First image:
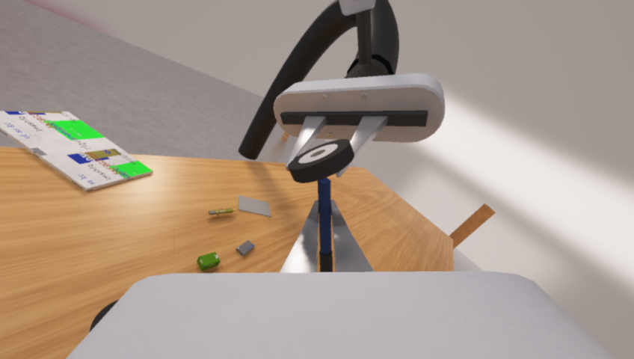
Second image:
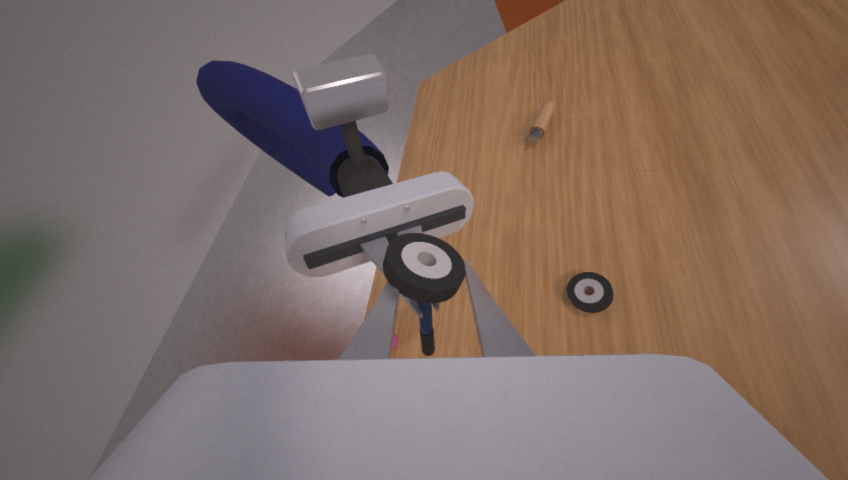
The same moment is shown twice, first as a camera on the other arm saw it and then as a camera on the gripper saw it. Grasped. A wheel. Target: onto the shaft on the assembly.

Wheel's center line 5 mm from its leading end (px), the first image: [320, 159]
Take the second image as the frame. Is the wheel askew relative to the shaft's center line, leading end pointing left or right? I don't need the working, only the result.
Left
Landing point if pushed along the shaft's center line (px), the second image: [422, 281]
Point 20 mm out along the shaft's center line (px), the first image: [323, 149]
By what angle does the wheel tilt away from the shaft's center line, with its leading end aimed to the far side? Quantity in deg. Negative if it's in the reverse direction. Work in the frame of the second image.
-8
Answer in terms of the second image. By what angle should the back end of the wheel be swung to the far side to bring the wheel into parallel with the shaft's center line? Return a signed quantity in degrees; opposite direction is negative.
-8
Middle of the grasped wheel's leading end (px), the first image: [323, 166]
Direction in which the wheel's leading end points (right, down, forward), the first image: [0.38, 0.86, 0.33]
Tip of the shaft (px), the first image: [324, 179]
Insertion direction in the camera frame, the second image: [0.05, 0.69, 0.72]
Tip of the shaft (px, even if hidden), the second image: [422, 281]
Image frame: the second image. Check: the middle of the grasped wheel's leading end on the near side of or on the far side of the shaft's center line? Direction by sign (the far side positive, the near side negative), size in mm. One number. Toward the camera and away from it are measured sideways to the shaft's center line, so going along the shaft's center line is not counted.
0.2
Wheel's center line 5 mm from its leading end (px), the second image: [424, 265]
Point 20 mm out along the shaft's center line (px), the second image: [420, 258]
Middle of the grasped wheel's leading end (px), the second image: [421, 272]
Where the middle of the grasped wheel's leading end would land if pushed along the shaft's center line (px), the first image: [323, 179]
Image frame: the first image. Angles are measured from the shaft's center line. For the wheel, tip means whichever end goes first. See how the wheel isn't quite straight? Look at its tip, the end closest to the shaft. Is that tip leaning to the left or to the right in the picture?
Right
